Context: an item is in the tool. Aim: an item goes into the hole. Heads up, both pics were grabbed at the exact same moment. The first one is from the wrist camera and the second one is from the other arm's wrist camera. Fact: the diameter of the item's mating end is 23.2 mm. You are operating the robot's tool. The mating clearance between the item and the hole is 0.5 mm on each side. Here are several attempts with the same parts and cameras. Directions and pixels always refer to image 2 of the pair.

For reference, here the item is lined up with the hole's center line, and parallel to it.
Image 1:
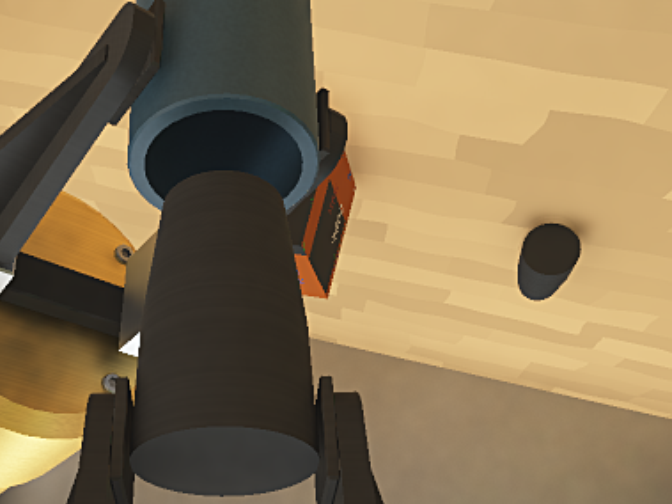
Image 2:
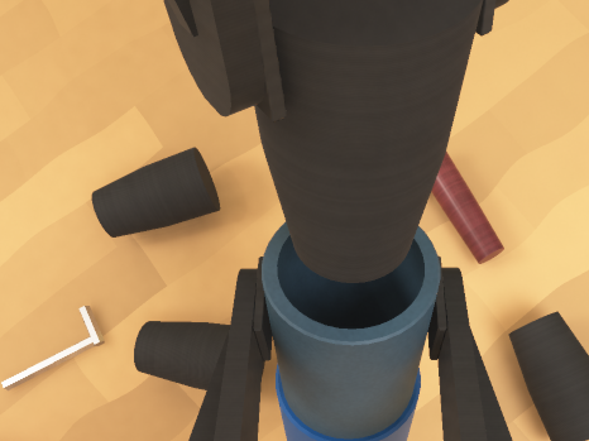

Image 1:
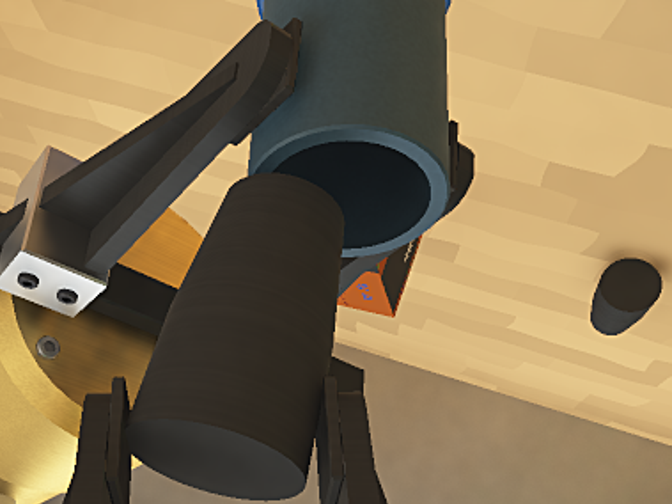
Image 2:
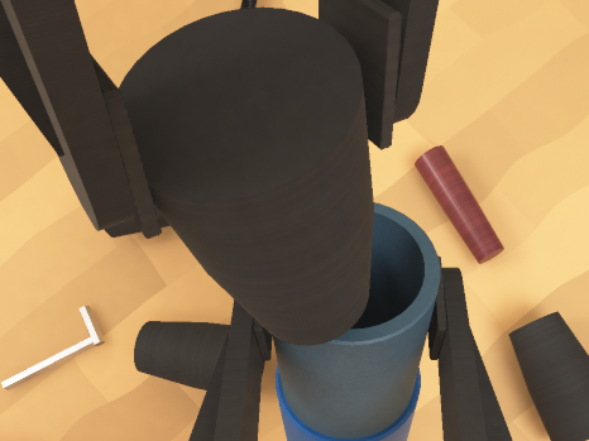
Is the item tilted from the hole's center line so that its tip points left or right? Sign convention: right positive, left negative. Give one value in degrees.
8
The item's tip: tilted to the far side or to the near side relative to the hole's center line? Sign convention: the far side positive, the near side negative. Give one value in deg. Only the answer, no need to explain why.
5
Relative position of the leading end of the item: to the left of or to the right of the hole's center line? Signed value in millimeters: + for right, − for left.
-6.5
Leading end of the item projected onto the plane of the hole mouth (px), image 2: (311, 298)
